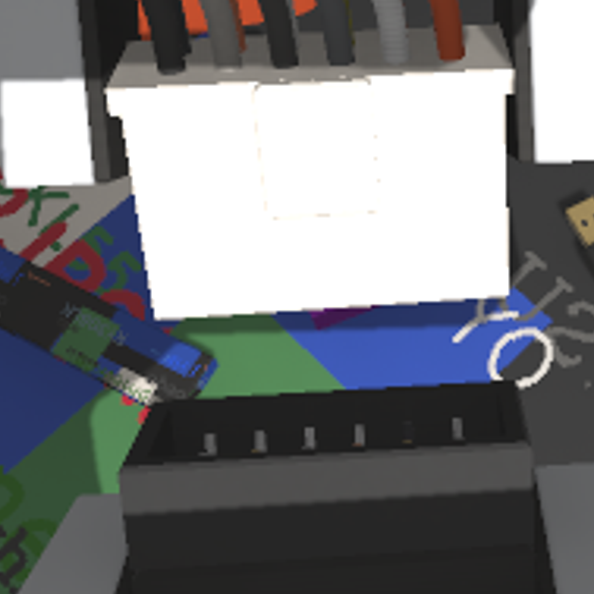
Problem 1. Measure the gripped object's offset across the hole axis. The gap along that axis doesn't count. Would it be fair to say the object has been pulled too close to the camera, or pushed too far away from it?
pushed
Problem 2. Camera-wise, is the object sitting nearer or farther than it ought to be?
farther
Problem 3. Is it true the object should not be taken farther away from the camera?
Yes
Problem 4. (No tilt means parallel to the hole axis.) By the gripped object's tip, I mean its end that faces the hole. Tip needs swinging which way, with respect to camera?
Toward the camera.
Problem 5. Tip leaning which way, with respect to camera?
Away from the camera.
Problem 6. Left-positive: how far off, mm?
-1 mm
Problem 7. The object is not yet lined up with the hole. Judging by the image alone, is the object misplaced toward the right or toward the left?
Toward the right
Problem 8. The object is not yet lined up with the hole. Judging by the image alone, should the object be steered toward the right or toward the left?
Toward the left
